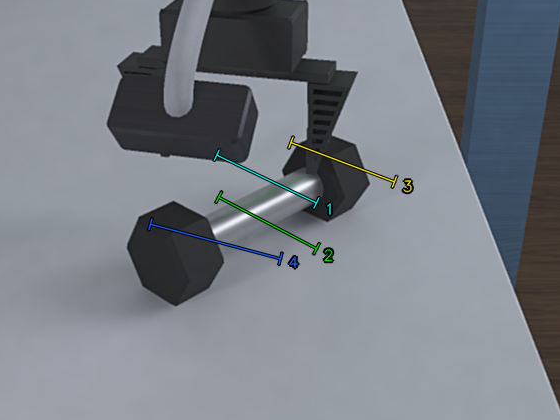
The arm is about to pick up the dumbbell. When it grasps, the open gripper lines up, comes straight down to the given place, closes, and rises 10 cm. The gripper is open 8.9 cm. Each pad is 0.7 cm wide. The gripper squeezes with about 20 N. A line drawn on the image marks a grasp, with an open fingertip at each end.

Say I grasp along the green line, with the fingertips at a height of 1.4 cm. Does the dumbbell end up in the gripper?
Yes
